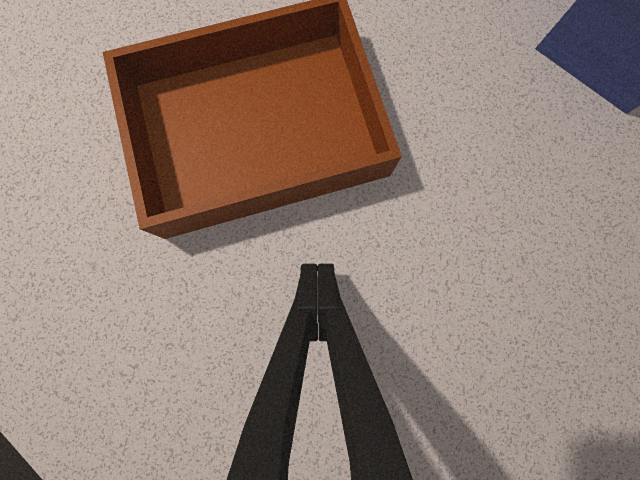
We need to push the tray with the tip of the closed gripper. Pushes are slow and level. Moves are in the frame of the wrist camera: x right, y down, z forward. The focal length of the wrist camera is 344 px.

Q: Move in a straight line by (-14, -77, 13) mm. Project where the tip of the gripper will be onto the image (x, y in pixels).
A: (288, 117)

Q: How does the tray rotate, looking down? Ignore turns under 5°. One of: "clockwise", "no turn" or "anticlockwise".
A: anticlockwise
